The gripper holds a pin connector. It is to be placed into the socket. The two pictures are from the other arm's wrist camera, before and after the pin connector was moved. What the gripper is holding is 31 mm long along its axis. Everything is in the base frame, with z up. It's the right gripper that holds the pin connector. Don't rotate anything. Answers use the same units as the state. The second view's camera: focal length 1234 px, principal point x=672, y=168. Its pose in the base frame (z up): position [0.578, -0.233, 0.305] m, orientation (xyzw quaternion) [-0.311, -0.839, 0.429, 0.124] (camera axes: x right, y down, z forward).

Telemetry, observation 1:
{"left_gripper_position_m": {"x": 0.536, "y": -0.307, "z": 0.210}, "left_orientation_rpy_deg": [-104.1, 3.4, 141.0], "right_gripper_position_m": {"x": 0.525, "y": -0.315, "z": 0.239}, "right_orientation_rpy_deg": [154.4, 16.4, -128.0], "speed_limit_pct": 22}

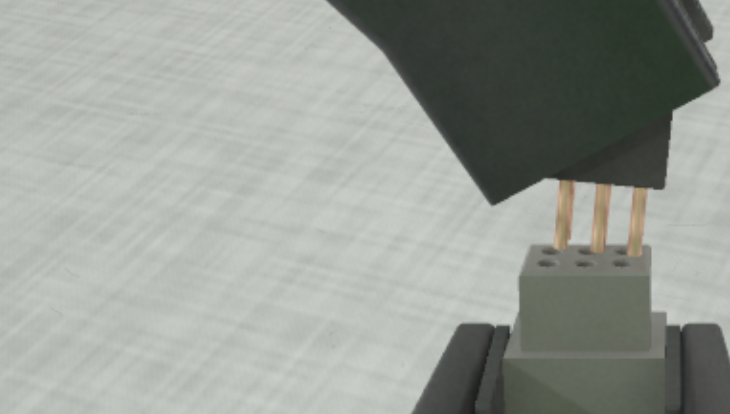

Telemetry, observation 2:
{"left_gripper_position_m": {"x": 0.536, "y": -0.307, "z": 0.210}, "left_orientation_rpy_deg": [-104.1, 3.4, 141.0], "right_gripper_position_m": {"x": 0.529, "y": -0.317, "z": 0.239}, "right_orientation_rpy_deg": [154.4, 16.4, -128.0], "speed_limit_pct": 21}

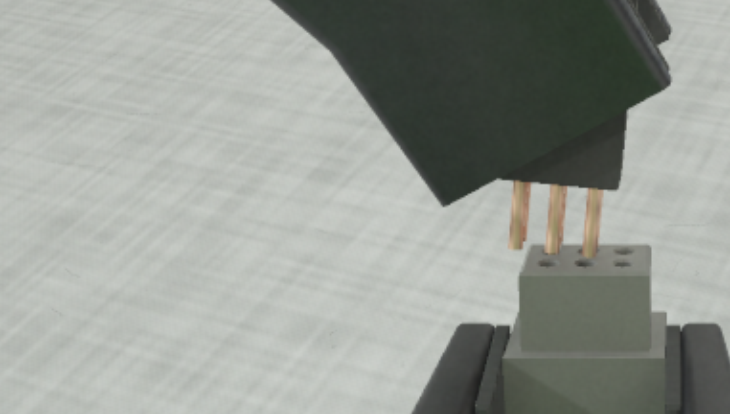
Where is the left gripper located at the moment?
{"x": 0.536, "y": -0.307, "z": 0.210}
